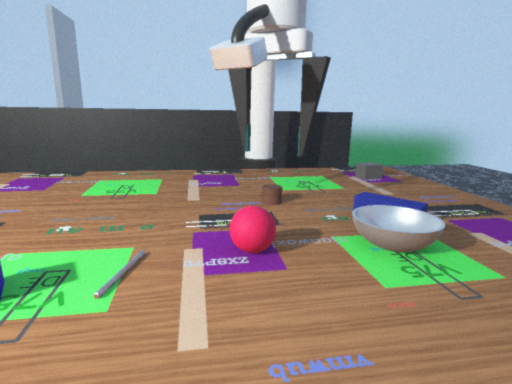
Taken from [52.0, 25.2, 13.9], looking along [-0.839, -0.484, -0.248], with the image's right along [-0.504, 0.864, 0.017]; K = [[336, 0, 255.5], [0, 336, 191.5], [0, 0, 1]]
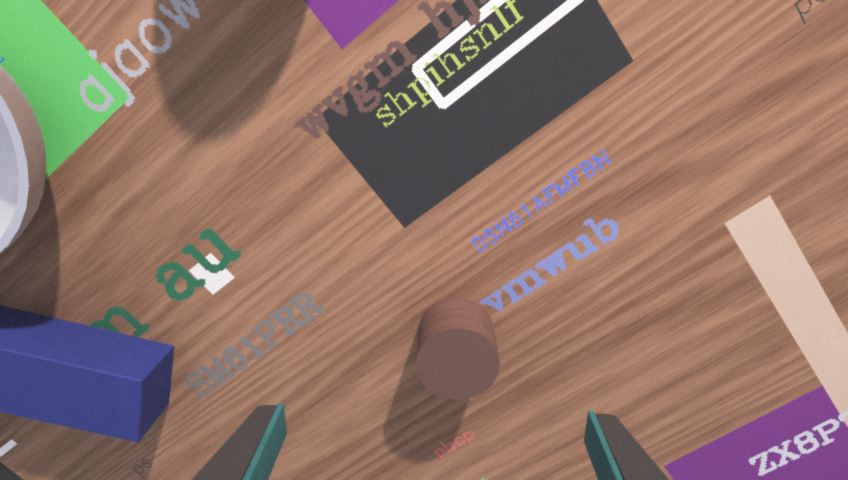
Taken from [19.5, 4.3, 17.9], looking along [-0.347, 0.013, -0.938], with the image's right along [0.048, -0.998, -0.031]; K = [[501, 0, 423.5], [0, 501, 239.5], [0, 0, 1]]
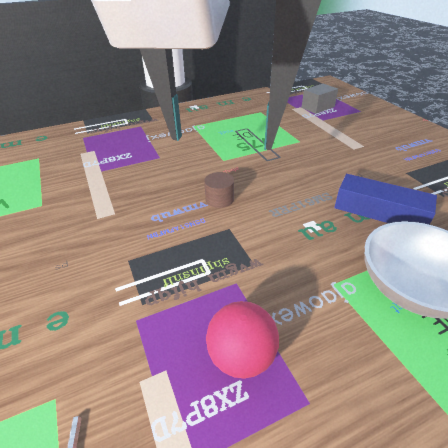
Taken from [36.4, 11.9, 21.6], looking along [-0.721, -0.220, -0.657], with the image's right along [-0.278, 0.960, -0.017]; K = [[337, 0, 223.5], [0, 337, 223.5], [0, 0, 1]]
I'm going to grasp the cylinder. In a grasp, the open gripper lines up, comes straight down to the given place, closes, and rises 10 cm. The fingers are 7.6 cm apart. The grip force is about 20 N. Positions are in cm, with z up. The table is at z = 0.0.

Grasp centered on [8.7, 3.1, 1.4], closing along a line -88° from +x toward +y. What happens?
It's held firmly, and lifts cleanly.

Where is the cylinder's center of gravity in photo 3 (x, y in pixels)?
[219, 189]
